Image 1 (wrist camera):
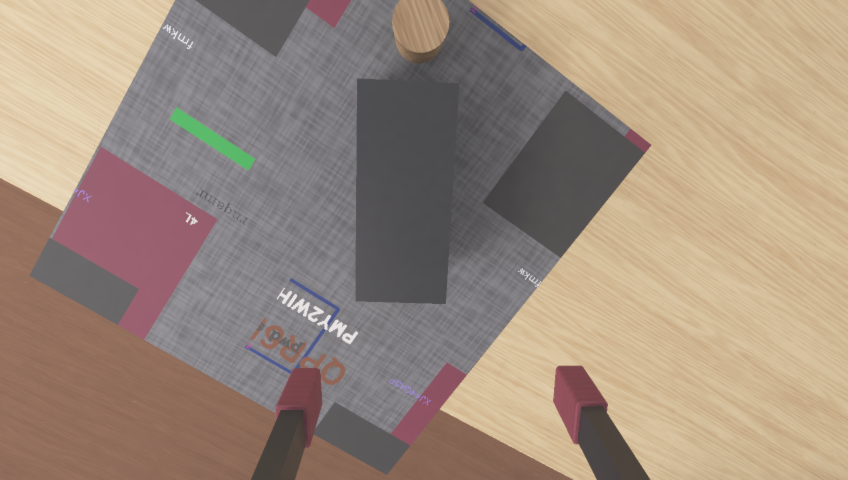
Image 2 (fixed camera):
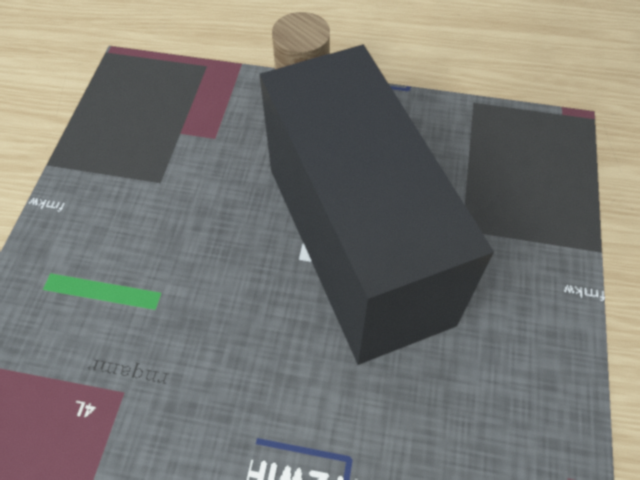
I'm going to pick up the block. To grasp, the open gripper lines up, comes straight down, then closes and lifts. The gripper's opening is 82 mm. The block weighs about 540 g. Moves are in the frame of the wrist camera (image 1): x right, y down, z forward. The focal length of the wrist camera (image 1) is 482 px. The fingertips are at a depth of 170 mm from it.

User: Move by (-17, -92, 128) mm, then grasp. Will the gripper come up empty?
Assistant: No.

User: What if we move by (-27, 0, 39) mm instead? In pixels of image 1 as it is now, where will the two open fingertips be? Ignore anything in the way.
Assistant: (279, 359) and (468, 357)

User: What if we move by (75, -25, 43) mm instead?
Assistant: (512, 301) and (695, 300)

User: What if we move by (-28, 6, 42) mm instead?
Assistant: (278, 372) and (465, 370)

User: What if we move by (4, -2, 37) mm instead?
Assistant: (350, 355) and (540, 353)

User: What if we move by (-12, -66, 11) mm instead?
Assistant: (295, 200) and (513, 200)

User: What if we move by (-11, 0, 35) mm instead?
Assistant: (312, 362) and (505, 360)

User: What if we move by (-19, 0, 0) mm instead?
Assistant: (267, 387) and (500, 384)
